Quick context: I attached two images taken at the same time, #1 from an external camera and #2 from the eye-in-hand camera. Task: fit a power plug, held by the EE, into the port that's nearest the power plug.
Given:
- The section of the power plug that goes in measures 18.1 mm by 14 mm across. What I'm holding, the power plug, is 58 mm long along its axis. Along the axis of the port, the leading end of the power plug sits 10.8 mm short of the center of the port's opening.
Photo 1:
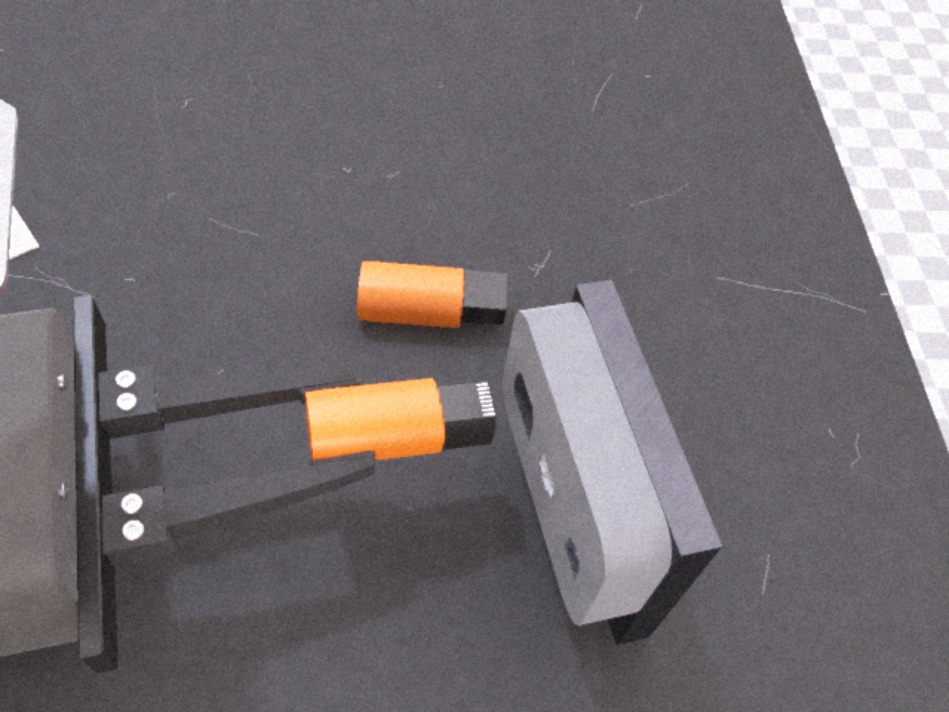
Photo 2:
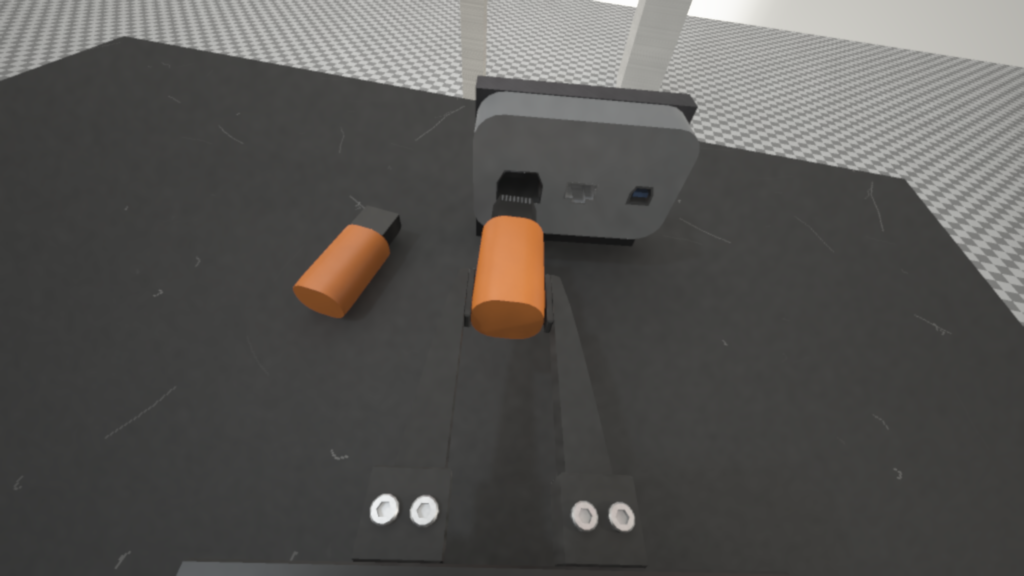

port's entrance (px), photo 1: [523, 402]
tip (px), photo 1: [488, 409]
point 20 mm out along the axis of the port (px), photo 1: [463, 412]
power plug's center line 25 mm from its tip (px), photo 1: [412, 417]
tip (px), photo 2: [514, 210]
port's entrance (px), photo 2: [519, 187]
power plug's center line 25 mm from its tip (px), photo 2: [511, 250]
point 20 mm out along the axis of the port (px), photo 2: [519, 218]
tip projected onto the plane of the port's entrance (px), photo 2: [514, 194]
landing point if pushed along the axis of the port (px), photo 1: [520, 403]
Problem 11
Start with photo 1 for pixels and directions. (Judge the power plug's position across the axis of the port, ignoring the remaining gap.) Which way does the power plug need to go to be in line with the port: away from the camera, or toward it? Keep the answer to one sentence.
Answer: It needs to go toward the camera.
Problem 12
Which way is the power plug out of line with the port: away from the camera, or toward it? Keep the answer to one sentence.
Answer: It is out of line away from the camera.
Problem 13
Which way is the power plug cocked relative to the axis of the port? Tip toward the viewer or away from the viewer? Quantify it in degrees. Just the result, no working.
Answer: 2° away
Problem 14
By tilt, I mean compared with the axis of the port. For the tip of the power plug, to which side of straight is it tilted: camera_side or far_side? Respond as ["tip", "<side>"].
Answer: ["tip", "far_side"]
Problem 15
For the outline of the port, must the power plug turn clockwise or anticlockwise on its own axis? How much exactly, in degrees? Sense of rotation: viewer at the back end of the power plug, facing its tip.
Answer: 2° anticlockwise
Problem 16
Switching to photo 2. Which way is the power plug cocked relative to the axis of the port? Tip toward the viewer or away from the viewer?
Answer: away
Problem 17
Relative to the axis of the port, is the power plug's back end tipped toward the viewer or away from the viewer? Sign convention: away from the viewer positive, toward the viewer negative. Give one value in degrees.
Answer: -4
